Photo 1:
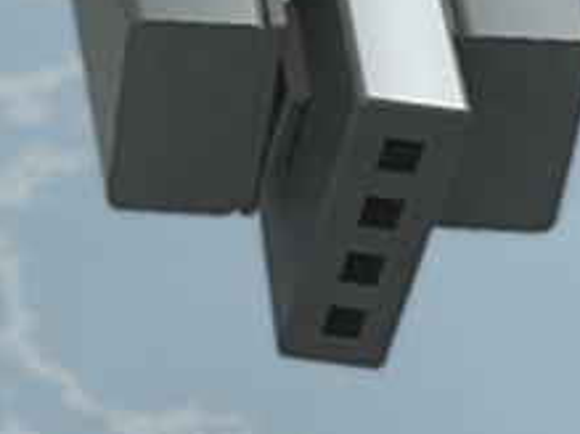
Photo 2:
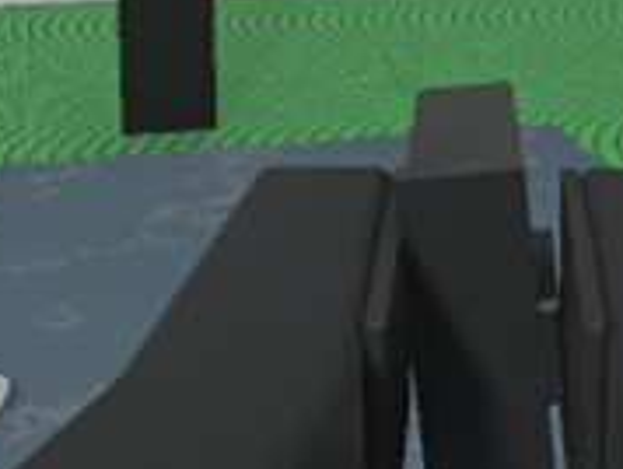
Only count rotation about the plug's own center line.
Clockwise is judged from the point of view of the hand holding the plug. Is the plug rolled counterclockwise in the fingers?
Yes

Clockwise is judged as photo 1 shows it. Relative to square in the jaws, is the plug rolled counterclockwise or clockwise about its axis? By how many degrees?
Clockwise, 6°

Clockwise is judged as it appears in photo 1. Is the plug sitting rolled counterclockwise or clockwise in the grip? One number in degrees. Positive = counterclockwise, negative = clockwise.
-6
